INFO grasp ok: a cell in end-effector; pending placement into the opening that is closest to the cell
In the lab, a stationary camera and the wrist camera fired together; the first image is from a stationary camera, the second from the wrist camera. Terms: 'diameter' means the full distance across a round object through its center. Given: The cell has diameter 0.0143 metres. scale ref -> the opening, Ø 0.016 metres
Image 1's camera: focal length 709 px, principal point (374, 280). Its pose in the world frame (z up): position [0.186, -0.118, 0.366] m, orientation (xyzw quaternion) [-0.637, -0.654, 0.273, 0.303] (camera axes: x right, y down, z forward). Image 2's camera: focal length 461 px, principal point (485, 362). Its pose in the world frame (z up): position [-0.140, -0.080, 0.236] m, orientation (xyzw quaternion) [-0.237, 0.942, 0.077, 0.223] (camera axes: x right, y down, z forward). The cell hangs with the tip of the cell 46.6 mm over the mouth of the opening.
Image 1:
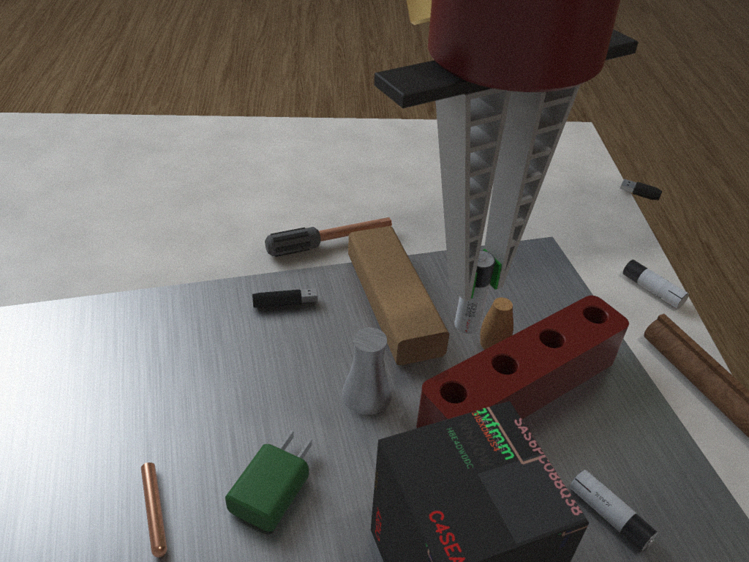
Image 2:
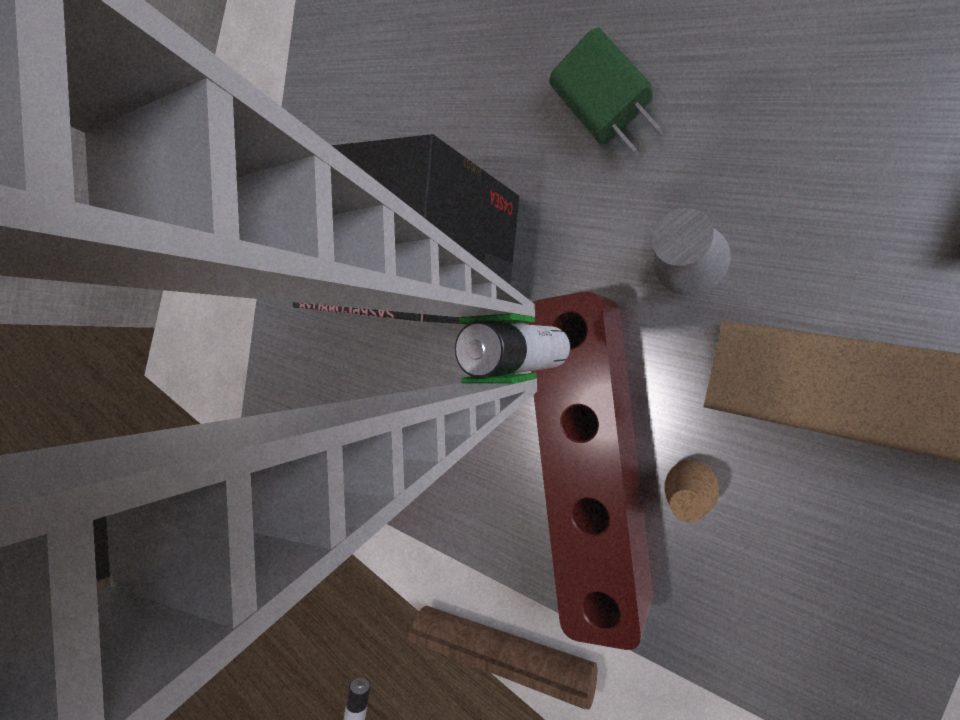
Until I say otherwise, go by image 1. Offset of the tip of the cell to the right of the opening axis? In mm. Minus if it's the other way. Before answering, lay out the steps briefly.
Tip at (466, 324), opening at (454, 392)
Gap along the axis ≈ 46.6 mm
Pushed straight in, it lands at (456, 378)
Its miss has a component of 0.1 px right
Scale that way ≈ 1.68 px/mm
Offset = 0.1 / 1.68 = 0.1 mm
Answer: 0.1

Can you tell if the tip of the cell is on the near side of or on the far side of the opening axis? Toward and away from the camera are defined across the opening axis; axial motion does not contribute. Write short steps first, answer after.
Image 1: tip at (466, 324), opening at (454, 392)
Image 2: tip at (550, 347), opening at (568, 330)
Let g be the gap along the axis, d the offset away from image 1's camera, and s the offset to the right in image 1
s ≈ 0.0 mm
In image 1 it looks 38.1 mm out along the axis: 0.64 g + 0.76 d = 38.1
In image 2 it looks 5.5 mm out along the axis: 0.29 g - 0.77 d + 0.56 s = 5.5
Solving: g = 47.0 mm, d = 10.6 mm
Answer: far side
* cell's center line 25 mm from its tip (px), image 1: (474, 293)
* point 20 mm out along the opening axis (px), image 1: (458, 369)
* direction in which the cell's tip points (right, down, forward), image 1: [-0.06, 0.72, 0.69]
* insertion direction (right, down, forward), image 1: [-0.05, 0.74, 0.67]
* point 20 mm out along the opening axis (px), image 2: (553, 329)
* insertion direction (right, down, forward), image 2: [0.46, -0.04, 0.89]
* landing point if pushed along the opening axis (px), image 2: (586, 346)

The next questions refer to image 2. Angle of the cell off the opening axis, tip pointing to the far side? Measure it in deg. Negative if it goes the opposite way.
-2
